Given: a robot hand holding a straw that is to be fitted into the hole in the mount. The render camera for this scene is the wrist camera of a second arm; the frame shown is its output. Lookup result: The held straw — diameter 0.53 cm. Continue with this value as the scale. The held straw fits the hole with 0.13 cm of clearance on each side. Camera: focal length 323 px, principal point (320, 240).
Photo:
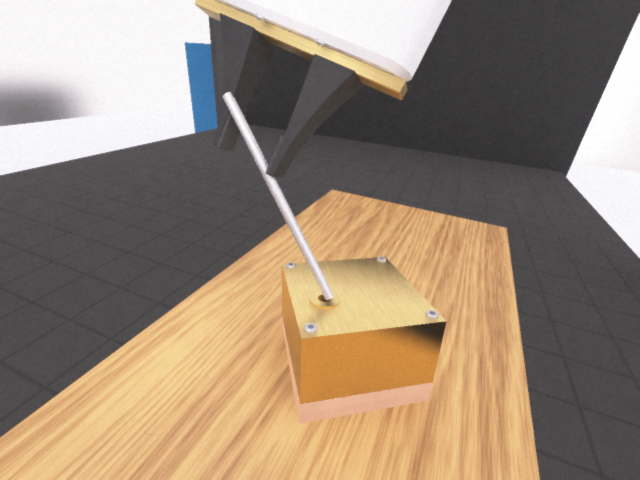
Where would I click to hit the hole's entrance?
(324, 298)
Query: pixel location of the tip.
(329, 297)
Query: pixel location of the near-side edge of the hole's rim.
(324, 301)
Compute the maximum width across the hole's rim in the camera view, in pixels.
14
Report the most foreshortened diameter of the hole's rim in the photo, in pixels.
7
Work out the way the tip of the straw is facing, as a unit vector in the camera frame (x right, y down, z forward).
[0.44, 0.89, 0.12]
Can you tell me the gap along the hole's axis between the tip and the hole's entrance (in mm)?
2
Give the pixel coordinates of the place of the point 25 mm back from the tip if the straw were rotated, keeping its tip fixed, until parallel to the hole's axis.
(332, 257)
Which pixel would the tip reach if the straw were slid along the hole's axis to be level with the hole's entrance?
(329, 299)
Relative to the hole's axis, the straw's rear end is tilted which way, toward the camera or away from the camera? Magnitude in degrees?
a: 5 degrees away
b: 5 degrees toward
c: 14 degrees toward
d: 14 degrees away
d
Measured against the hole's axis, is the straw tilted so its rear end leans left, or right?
left
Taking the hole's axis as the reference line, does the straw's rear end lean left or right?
left
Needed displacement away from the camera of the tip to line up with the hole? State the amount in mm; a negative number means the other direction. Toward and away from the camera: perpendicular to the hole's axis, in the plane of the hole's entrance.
2
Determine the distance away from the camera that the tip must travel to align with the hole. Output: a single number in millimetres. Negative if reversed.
2
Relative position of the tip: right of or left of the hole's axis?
right
